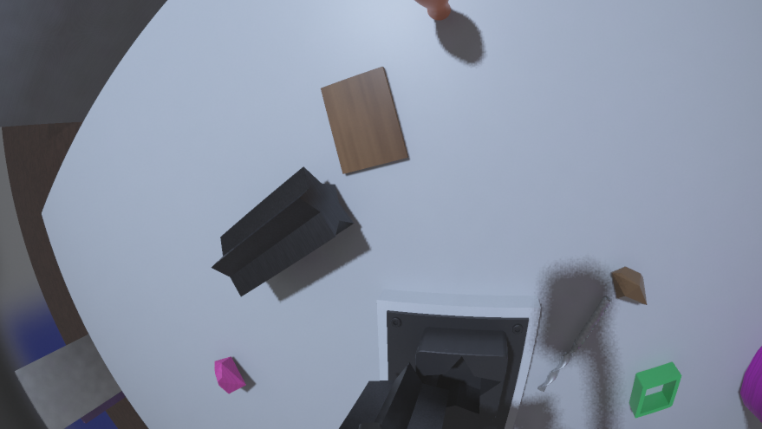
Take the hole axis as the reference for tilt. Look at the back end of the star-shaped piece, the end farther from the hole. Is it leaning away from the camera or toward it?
Toward it
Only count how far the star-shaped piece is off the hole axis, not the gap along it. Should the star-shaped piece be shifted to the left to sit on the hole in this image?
No
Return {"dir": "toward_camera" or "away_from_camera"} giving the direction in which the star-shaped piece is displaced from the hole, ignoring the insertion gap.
{"dir": "away_from_camera"}
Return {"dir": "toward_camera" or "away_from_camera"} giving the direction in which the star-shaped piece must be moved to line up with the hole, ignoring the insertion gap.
{"dir": "toward_camera"}
